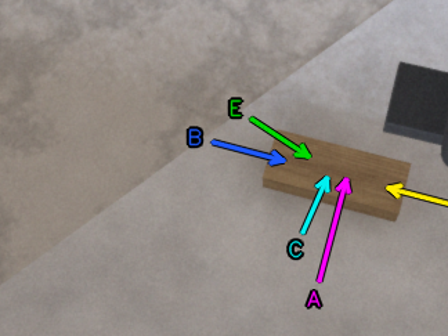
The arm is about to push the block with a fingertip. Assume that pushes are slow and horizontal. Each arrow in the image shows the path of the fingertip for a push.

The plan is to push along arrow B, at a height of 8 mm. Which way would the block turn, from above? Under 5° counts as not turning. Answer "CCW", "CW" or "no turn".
no turn
